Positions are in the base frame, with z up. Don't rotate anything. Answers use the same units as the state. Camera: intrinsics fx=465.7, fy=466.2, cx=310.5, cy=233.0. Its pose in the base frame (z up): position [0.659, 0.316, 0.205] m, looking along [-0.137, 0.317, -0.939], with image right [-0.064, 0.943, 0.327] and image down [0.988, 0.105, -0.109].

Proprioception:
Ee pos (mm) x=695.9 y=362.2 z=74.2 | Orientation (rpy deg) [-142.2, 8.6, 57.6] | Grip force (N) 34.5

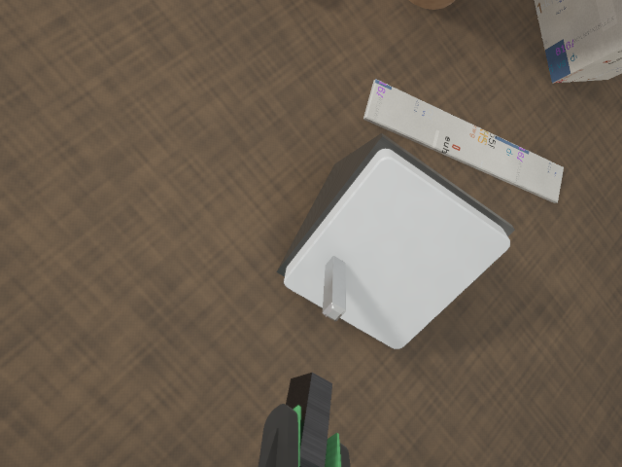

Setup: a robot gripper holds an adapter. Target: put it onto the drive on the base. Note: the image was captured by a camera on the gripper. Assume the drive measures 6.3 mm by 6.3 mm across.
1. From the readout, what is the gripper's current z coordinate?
74.2
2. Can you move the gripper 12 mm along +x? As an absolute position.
x=707.9 y=362.2 z=74.2
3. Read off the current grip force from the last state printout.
34.5 N
